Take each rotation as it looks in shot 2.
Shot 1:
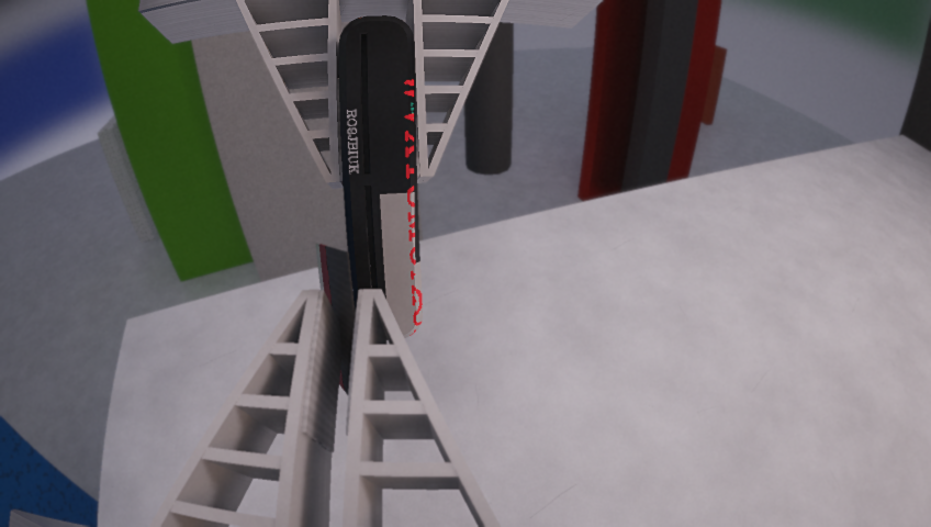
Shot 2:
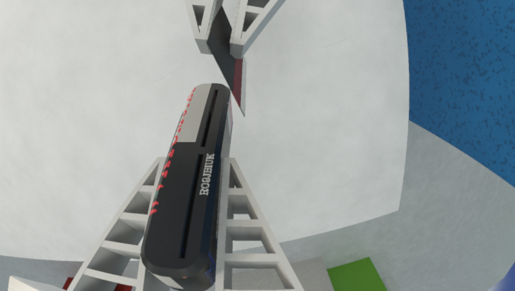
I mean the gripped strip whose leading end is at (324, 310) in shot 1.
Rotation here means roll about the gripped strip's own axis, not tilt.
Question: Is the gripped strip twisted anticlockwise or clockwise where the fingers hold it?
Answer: anticlockwise
